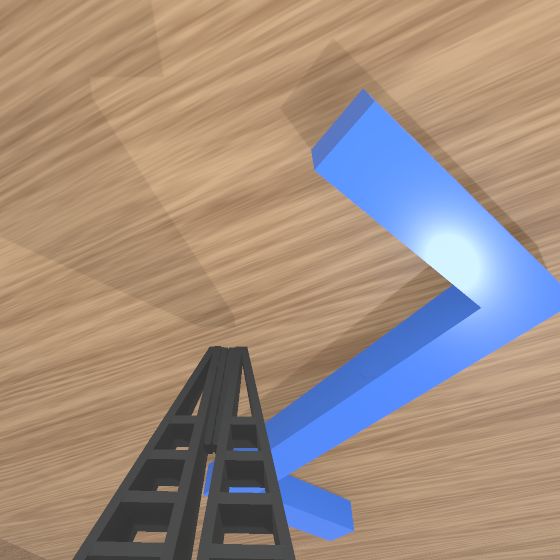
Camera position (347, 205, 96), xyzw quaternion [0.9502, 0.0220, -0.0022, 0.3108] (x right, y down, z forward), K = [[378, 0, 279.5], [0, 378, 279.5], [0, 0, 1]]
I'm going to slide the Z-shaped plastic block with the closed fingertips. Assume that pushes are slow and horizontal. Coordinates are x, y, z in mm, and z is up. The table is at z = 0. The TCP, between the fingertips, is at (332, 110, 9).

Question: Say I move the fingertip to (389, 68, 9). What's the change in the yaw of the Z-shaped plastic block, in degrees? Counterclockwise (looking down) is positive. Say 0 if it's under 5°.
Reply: 0
